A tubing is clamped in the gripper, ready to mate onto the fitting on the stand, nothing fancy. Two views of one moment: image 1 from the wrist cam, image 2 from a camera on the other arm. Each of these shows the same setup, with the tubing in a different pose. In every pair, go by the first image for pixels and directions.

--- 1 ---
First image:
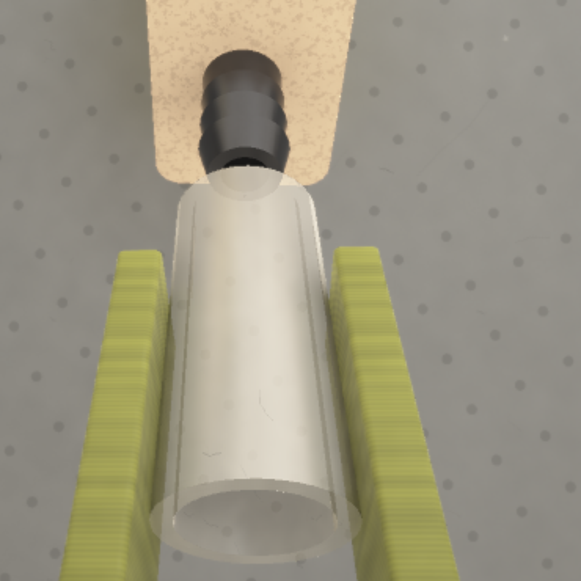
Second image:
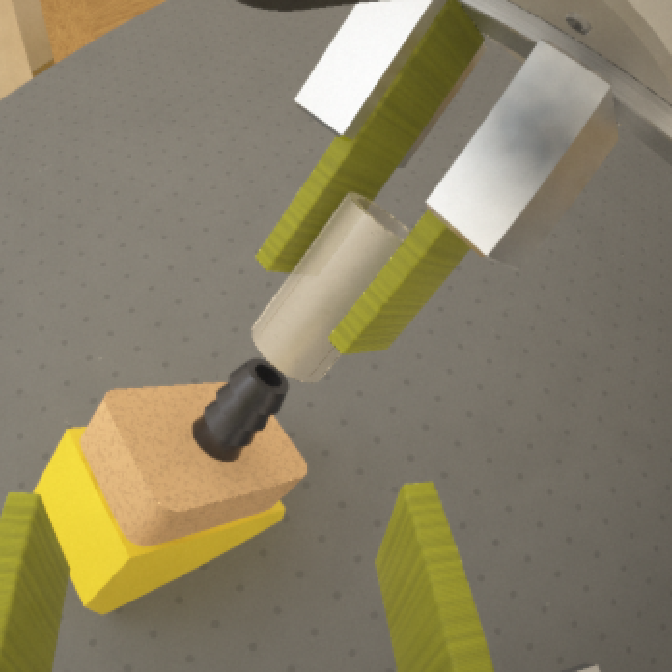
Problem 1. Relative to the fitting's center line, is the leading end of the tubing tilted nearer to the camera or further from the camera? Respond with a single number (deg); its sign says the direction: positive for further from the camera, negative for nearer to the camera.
0
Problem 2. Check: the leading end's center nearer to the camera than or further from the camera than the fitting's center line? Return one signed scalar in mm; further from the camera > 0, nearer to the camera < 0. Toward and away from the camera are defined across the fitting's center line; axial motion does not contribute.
0.0
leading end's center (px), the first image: (246, 214)

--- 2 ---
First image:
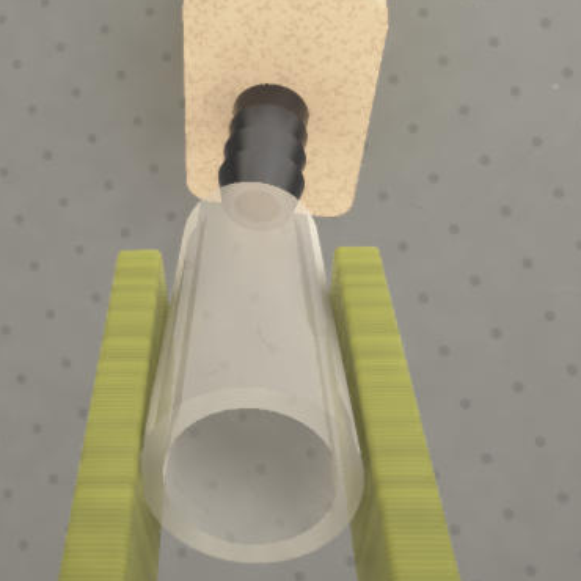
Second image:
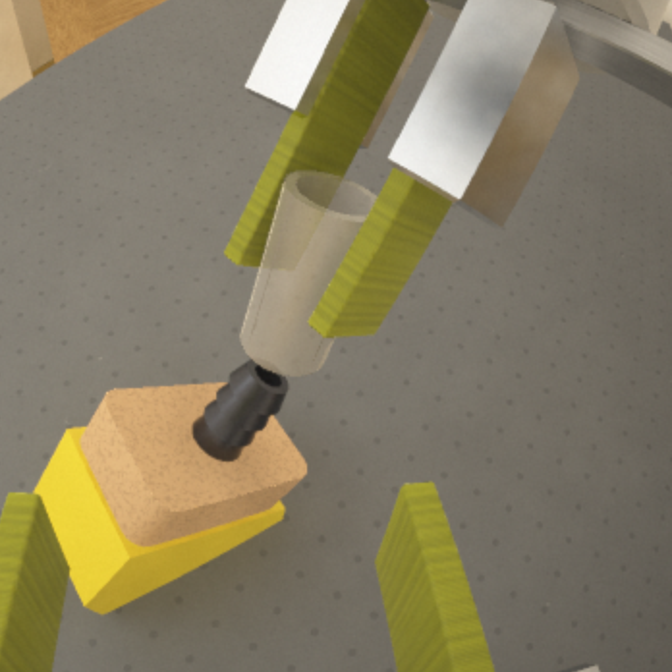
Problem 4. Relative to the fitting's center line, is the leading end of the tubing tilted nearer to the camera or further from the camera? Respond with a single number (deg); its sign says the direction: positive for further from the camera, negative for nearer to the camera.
+19
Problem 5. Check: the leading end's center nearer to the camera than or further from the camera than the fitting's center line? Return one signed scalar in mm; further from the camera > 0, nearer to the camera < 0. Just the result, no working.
-4.0
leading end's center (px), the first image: (250, 242)
